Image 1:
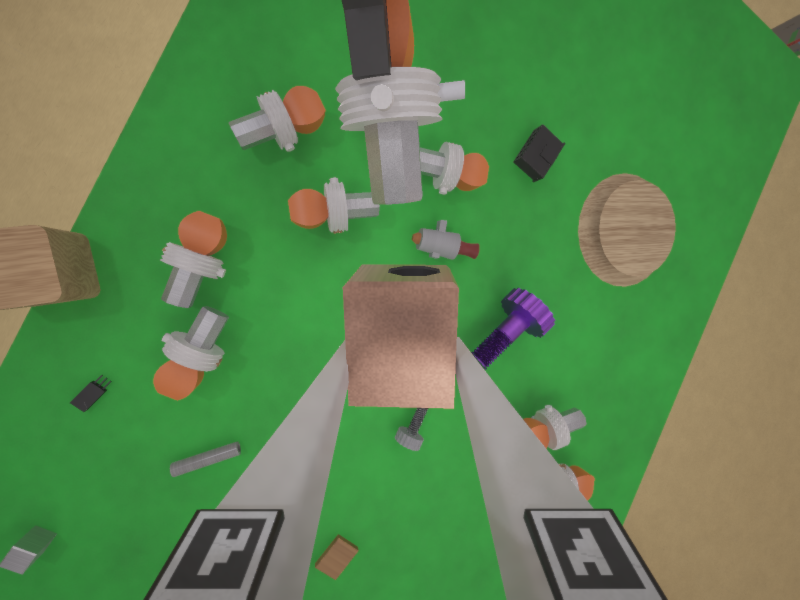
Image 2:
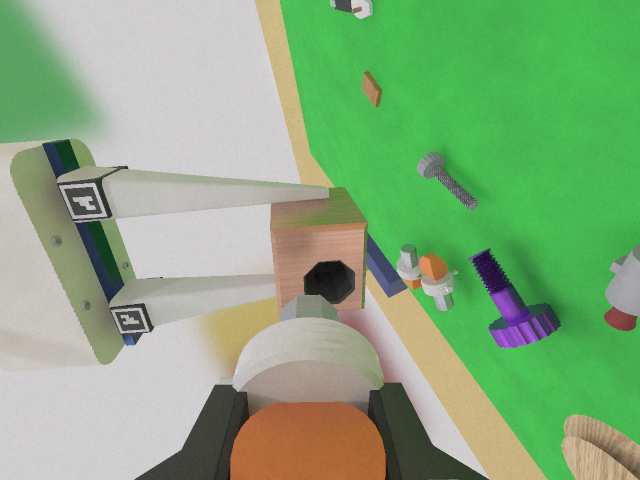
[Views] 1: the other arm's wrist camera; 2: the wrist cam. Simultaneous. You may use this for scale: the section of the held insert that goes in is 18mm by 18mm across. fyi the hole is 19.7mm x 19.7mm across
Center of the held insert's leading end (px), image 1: (398, 201)
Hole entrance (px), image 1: (414, 270)
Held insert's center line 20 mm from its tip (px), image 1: (393, 142)
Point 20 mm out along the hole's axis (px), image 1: (414, 222)
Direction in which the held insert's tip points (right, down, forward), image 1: [0.09, 0.93, 0.36]
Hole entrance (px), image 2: (329, 283)
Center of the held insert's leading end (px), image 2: (309, 317)
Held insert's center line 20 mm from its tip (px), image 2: (308, 359)
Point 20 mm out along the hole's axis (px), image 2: (337, 313)
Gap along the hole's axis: 28.2 mm
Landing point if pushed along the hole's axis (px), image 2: (302, 273)
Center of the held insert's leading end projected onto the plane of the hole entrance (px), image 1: (398, 276)
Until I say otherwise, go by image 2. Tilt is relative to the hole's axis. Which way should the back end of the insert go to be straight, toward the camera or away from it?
Away from the camera, by 5°.
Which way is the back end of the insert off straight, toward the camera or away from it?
Toward the camera, by 5°.
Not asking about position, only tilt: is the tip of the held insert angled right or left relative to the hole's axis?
Right
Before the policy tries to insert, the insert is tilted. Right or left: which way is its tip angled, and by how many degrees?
Right, 4 degrees
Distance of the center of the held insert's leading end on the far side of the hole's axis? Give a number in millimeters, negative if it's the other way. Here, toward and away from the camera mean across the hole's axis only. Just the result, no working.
-7.6
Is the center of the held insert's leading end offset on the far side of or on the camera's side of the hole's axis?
Camera's side
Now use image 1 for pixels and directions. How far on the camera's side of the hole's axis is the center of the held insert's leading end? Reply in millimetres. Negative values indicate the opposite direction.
10.9
